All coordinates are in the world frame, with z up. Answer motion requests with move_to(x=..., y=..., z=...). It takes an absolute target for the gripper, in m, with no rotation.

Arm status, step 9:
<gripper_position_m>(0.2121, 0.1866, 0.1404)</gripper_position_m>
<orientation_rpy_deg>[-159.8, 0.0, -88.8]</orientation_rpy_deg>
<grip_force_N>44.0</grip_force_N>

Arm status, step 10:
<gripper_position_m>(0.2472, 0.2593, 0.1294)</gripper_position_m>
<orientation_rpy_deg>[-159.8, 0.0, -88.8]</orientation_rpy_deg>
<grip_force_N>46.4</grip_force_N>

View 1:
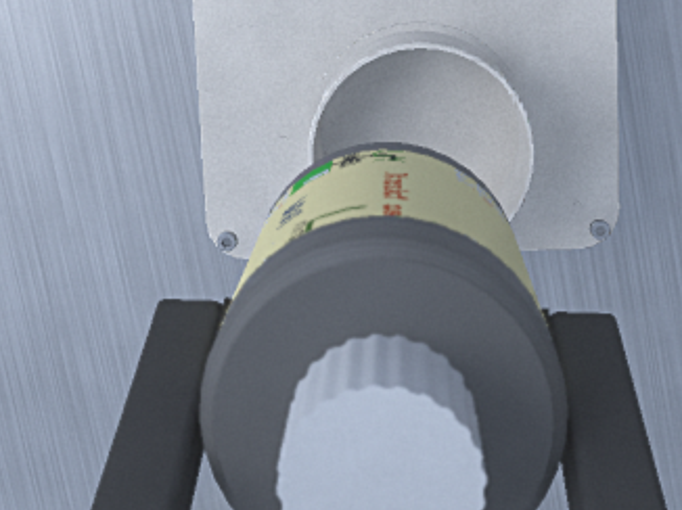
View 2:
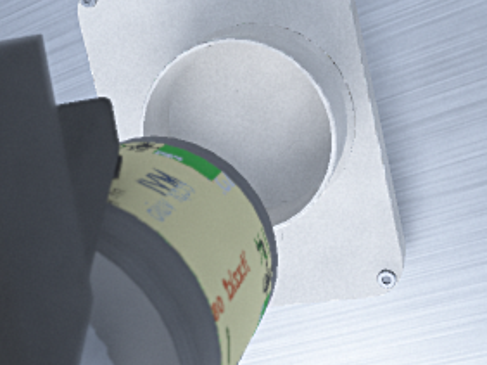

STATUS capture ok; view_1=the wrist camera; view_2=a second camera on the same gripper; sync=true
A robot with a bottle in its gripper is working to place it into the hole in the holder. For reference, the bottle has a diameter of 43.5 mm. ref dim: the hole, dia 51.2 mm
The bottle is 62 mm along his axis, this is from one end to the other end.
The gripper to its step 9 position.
move_to(x=0.2121, y=0.1866, z=0.1404)
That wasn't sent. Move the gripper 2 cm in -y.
move_to(x=0.2472, y=0.2393, z=0.1294)
